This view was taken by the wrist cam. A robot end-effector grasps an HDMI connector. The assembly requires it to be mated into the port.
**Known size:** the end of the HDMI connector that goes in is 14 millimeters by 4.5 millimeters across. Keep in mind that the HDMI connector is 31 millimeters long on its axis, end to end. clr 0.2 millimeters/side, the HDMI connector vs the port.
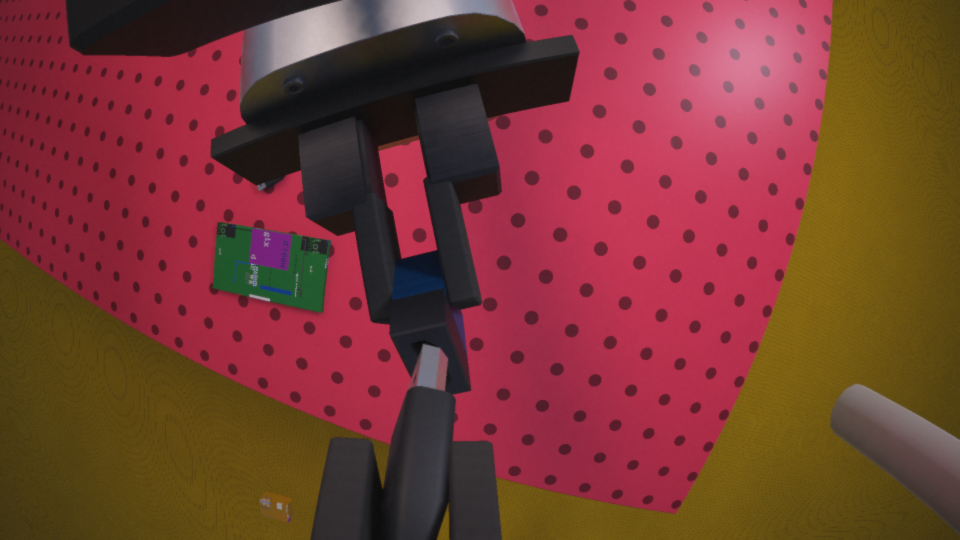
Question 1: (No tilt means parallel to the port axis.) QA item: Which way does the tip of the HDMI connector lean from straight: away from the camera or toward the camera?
The tip leans 4.8° toward the camera.
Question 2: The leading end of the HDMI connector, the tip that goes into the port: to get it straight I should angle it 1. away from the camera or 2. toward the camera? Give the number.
1
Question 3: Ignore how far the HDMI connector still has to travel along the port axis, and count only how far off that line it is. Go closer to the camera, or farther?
Farther.
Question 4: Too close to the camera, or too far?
Too close.
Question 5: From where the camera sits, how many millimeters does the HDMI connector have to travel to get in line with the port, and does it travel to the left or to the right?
1.0 mm, to the right
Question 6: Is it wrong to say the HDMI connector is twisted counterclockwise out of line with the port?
Yes
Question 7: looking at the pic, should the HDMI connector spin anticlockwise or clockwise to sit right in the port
anticlockwise
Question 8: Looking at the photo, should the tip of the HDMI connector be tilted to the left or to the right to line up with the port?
To the left.
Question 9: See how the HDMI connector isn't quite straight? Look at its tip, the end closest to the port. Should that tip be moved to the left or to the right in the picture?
Left
